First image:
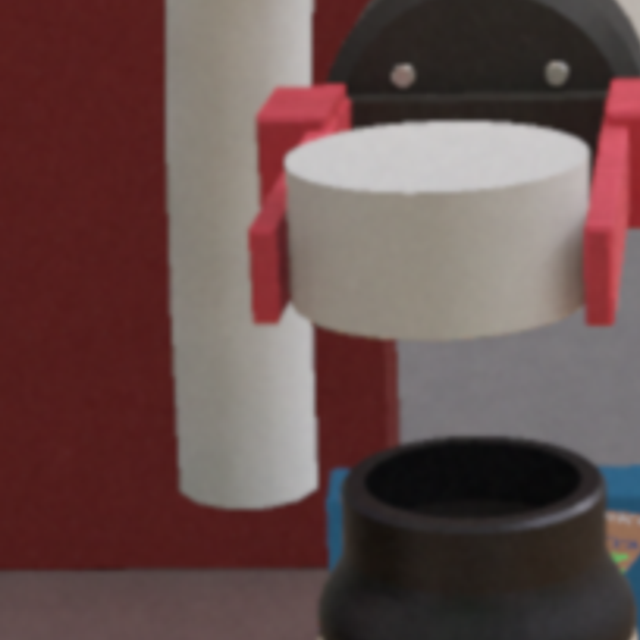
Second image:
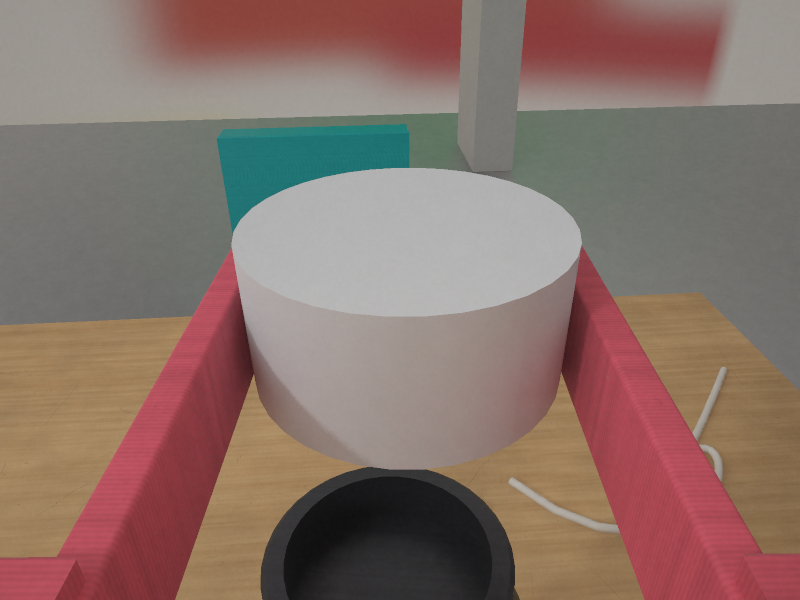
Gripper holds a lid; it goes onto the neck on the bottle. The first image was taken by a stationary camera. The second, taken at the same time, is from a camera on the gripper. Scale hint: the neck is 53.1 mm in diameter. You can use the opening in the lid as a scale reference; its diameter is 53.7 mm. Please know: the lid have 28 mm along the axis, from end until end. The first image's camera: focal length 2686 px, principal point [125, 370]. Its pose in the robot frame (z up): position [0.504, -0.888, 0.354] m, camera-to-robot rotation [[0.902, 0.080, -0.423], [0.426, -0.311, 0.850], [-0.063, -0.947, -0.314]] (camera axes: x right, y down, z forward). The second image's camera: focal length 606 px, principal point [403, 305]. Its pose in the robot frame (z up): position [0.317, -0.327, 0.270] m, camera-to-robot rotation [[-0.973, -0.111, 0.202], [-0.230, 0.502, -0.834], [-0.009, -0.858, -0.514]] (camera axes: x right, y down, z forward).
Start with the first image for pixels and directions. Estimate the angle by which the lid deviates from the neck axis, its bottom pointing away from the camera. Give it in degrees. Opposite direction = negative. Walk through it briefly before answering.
If it were straight, the lid would be seen about 73° from end-on
It's seen about 74° from end-on
Its rear end leans 74 - 73 = 1° further from the camera, so its bottom points nearer to the camera
Final answer: -1

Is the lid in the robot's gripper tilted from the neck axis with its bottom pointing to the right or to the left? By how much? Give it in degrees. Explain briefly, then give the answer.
Bottom at [439, 297]
20 mm back along its center line: [436, 195]
If it were straight, that would be at [436, 196]
The difference has a component of 0.2 px to the right
At about 5.3 px/mm, that's 0.2 / 5.3 = 0.0 mm
Its rear end leans asin(0.0 / 20) = 0° that way
Final answer: 0°

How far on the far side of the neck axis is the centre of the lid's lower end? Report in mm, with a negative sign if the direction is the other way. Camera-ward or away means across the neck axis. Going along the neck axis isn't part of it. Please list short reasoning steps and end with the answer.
The first image: bottom at [439, 297], neck at [472, 478]
The second image: bottom at [407, 358], neck at [388, 554]
Let g be the gap along the axis, d the offset away from the first image's camera, and s the offset to the right in the first image
s ≈ -5.5 mm
In the first image it looks 35.0 mm out along the axis: 0.93 g + 0.36 d = 35.0
In the second image it looks 34.5 mm out along the axis: 0.6 g - 0.8 d - 0.04 s = 34.5
Solving: g = 42.0 mm, d = -11.3 mm
Final answer: -11.3
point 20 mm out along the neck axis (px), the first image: [470, 384]
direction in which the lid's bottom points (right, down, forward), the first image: [0.06, 0.95, 0.30]
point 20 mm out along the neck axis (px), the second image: [385, 487]
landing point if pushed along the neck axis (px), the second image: [408, 508]
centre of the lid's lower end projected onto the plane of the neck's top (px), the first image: [444, 500]

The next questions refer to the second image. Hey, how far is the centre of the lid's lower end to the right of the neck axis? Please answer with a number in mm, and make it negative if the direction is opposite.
4.6

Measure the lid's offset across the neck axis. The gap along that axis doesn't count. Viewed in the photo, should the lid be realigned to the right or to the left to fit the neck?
Left

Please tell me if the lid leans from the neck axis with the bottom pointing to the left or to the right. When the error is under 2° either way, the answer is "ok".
ok
